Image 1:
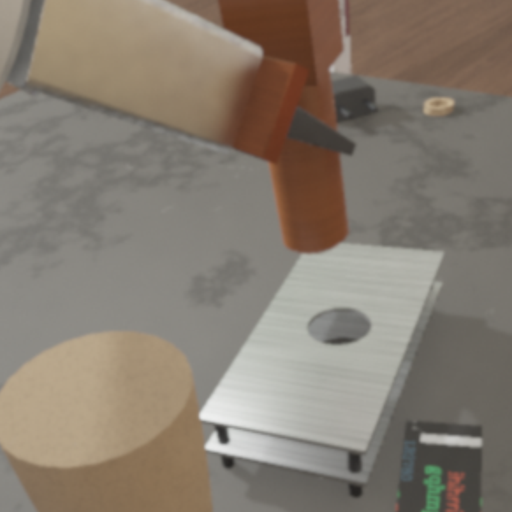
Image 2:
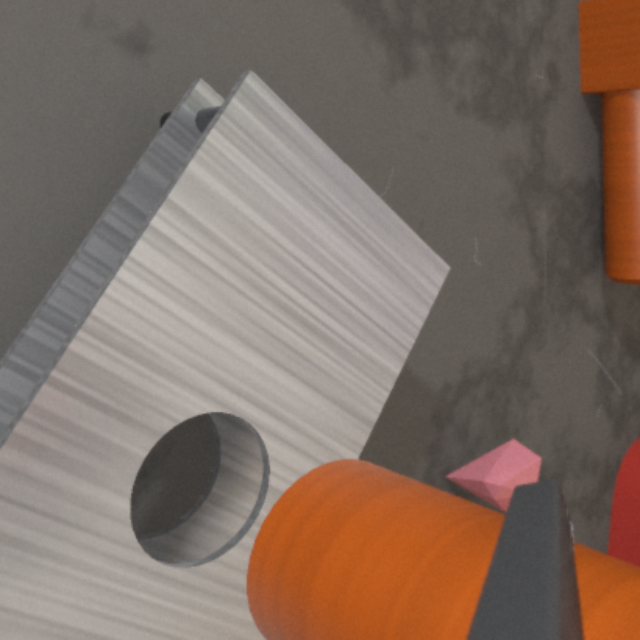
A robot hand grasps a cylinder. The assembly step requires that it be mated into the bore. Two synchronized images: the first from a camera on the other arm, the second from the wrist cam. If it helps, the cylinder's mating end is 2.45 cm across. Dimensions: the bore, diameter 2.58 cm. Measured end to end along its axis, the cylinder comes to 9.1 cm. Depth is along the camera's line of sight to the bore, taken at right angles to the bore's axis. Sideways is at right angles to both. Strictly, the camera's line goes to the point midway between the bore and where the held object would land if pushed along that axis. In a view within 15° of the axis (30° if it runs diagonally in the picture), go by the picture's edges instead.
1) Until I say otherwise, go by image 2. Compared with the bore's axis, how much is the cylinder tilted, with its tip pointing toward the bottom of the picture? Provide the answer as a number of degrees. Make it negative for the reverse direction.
-2

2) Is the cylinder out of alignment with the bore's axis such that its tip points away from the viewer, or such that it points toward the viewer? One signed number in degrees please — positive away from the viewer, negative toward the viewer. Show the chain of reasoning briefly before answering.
If it were straight, the cylinder would be seen about 44° from end-on
It's seen about 41° from end-on
Its rear end leans 44 - 41 = 3° toward the viewer, so its tip points away from the viewer
Answer: 3

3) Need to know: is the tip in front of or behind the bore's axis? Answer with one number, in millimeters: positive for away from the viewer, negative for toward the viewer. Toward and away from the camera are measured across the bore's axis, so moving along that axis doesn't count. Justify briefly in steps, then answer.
Image 2: tip at [324, 550], bore at [204, 489]
Image 1: tip at [316, 239], bore at [339, 325]
Let g be the gap along the axis, d the offset away from image 2's camera, and s the offset downward in image 2
s ≈ 0.5 mm
In image 2 it looks 17.2 mm out along the axis: 0.58 g + 0.81 d = 17.2
In image 1 it looks 32.6 mm out along the axis: 0.81 g - 0.19 d - 0.56 s = 32.6
Solving: g = 39.0 mm, d = -6.7 mm
Answer: -6.7
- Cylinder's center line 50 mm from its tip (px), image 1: [296, 107]
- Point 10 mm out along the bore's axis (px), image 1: [338, 305]
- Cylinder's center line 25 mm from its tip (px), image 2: [458, 624]
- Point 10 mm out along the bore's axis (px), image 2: [238, 505]
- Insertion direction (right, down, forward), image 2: [-0.74, -0.07, 0.67]
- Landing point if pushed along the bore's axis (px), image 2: [171, 476]
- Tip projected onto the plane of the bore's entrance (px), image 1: [322, 324]

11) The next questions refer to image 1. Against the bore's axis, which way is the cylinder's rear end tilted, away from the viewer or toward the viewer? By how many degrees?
Toward, 1°

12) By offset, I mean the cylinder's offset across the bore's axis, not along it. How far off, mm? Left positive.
6.8 mm
